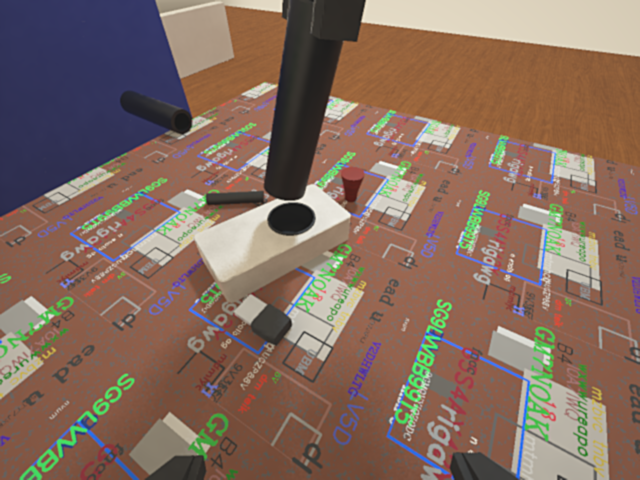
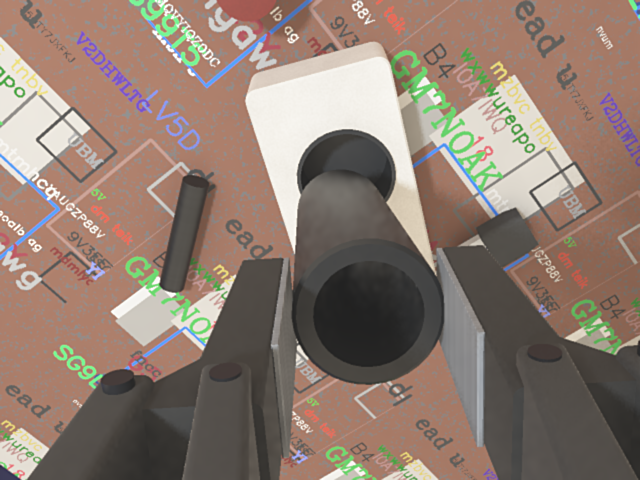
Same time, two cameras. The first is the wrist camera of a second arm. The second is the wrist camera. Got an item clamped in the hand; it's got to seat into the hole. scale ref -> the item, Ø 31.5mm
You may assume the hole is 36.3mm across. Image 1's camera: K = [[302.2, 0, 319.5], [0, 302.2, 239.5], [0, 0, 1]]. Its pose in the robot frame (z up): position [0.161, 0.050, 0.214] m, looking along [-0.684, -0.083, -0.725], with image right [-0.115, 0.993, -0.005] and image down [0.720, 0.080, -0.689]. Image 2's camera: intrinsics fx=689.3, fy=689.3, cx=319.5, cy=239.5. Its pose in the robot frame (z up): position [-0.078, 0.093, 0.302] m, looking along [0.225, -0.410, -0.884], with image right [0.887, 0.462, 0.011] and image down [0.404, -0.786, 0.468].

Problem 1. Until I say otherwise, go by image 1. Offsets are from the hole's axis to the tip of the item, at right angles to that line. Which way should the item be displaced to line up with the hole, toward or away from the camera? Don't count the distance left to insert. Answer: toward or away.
toward

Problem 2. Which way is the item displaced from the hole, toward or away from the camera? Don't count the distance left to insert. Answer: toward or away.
away

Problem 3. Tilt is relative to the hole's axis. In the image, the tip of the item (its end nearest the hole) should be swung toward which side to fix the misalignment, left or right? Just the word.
right

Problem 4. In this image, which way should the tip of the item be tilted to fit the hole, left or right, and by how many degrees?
Right, 15 degrees

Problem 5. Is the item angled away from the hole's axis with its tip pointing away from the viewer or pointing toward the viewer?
Toward

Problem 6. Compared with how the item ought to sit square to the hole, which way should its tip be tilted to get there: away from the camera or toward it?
Away from the camera
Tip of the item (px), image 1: x=284, y=188
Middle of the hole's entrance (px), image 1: x=291, y=217
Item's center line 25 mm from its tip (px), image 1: x=290, y=158
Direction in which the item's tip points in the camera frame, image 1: [-0.24, 0.73, 0.64]
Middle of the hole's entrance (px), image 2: x=346, y=177
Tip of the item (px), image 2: x=340, y=212
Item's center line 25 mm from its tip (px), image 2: x=344, y=226
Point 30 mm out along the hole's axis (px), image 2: x=350, y=210
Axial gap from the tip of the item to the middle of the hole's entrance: 2.69 cm
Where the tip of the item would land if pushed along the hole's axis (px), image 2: x=337, y=183
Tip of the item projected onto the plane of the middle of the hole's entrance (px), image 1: x=287, y=215
